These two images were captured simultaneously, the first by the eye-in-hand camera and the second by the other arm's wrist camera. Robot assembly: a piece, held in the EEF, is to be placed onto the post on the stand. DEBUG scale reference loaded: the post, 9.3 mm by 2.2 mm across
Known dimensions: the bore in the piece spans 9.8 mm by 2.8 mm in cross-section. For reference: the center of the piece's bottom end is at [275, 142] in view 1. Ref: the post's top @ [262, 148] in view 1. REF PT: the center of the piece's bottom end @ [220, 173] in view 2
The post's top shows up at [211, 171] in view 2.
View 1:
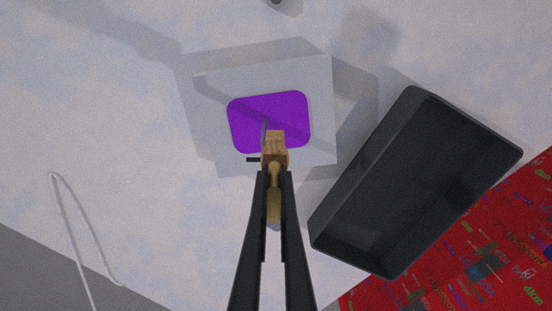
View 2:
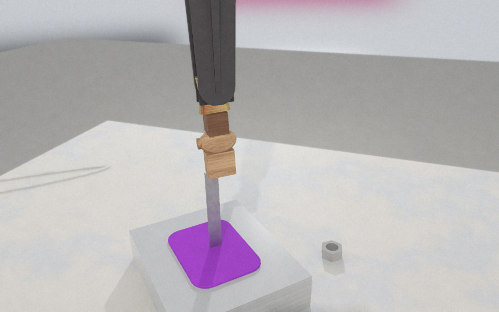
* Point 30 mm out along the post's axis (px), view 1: [260, 168]
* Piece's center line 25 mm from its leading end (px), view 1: [274, 160]
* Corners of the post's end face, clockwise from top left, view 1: [259, 141], [263, 141], [265, 154], [262, 154]
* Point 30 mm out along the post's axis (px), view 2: [208, 131]
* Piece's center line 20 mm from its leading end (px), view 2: [218, 146]
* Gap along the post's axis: 0.2 cm
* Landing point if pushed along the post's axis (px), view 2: [221, 176]
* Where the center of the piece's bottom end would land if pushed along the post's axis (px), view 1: [275, 141]
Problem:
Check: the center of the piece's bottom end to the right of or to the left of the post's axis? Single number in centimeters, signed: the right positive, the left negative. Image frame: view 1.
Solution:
0.8
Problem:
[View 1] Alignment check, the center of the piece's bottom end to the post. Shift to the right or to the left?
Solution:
Left
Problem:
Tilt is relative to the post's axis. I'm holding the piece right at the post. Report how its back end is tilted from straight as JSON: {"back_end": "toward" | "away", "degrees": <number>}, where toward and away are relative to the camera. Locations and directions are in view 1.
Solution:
{"back_end": "away", "degrees": 2}
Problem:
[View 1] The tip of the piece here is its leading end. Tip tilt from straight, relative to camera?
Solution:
2° toward the camera.
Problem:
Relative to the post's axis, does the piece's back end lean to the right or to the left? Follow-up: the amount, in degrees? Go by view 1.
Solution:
0°
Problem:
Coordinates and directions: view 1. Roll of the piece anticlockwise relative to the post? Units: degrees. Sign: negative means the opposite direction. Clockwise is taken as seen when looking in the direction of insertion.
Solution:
-9
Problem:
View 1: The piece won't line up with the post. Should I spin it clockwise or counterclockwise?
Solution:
Spin it 9° counterclockwise.
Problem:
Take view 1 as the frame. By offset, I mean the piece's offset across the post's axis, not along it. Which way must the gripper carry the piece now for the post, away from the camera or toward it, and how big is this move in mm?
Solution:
Away from the camera, 5 mm.
